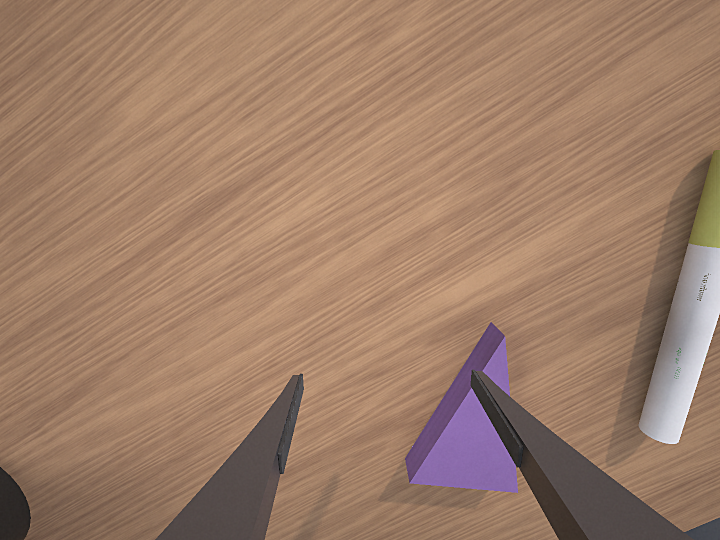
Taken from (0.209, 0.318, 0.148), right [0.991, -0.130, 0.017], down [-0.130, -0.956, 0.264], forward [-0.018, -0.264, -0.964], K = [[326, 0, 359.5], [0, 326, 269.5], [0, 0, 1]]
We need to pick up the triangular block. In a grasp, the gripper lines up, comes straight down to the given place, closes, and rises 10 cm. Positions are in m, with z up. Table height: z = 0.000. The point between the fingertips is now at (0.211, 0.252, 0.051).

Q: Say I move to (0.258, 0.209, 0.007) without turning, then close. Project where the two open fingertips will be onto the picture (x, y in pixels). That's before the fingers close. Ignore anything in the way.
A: (422, 391) and (535, 388)

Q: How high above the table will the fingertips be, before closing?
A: 0.007 m

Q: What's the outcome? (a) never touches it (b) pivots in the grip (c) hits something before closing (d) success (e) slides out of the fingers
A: d
